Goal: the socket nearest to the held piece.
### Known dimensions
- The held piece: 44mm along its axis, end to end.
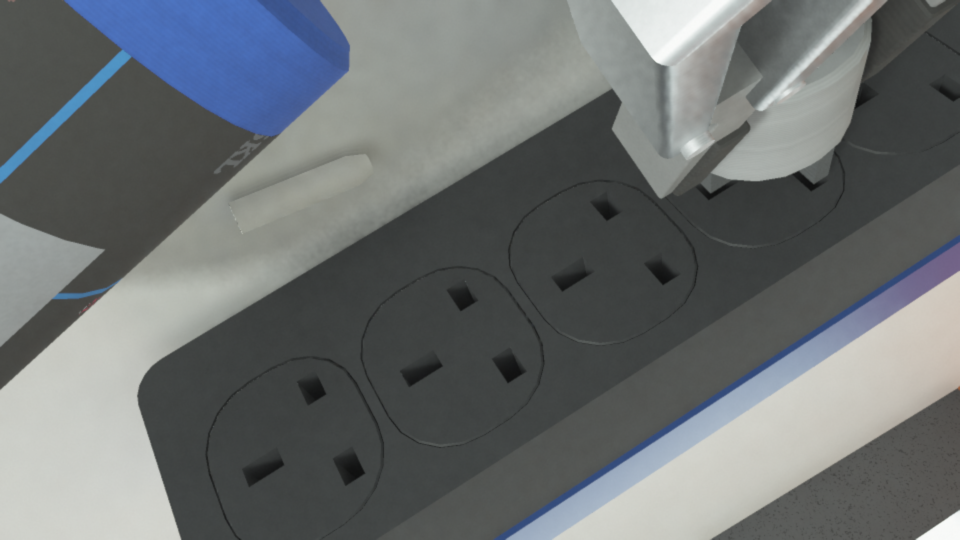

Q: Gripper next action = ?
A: It's lined up and straight, so push it straight in.
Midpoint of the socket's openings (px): (743, 167)
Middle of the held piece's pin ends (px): (745, 164)
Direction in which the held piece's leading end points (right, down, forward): [0.22, 0.51, 0.83]
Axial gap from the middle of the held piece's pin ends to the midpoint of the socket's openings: 1 mm
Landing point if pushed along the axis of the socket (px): (744, 167)
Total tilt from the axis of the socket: 0 degrees
